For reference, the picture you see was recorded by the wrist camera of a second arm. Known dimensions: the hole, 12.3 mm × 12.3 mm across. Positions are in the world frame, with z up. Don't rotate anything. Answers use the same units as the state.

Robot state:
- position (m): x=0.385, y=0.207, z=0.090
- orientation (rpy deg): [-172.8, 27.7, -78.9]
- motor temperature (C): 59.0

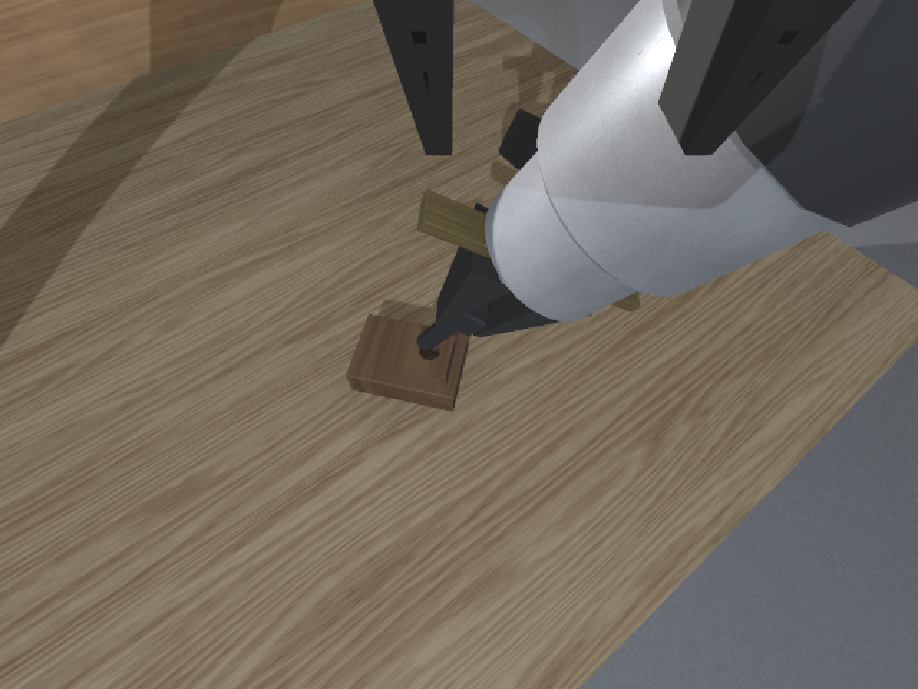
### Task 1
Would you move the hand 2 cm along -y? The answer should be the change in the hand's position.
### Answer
x=0.000, y=-0.020, z=0.000

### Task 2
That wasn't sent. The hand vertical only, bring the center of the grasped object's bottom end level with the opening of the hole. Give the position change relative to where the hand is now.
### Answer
x=0.000, y=0.000, z=-0.002
